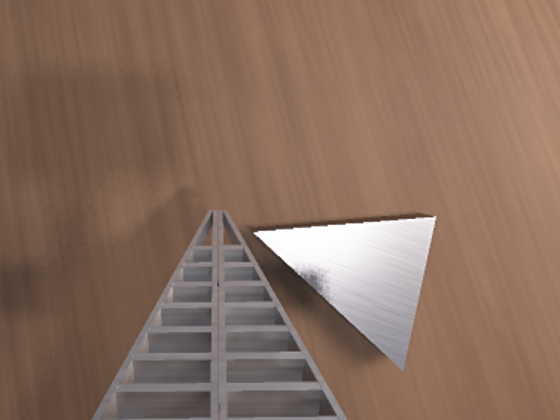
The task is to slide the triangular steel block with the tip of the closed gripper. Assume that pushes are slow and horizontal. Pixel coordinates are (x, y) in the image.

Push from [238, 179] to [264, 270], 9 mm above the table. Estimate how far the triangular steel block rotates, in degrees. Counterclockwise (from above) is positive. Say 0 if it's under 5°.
26
